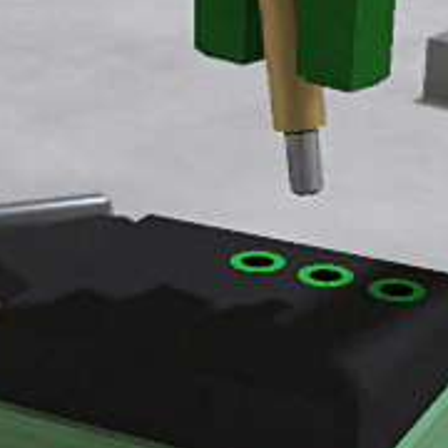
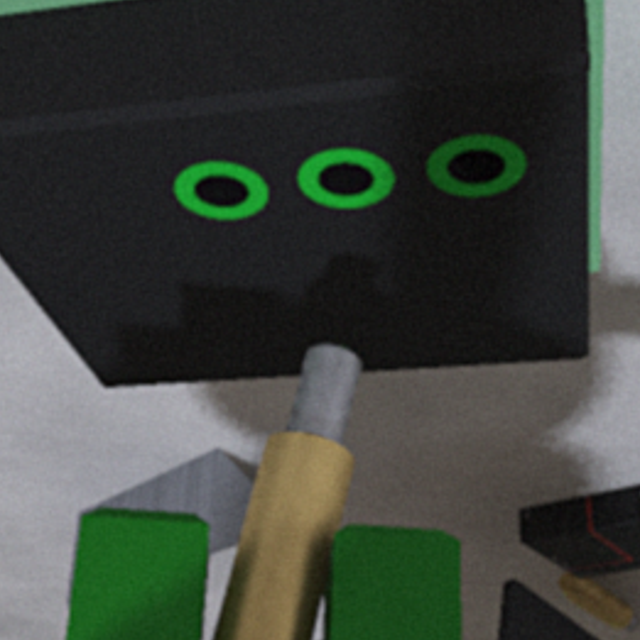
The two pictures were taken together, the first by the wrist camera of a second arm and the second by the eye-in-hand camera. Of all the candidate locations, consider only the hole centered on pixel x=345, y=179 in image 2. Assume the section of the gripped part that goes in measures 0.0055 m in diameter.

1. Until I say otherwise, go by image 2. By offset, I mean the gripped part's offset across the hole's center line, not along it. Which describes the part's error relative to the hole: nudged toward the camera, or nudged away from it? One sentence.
It's nudged away from the camera.

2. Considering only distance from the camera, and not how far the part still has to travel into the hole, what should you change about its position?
Move it closer to the camera

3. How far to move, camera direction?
6.0 mm toward the camera.

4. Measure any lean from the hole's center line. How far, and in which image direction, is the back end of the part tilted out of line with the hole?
10.8° to the left

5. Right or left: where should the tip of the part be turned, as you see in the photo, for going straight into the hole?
left
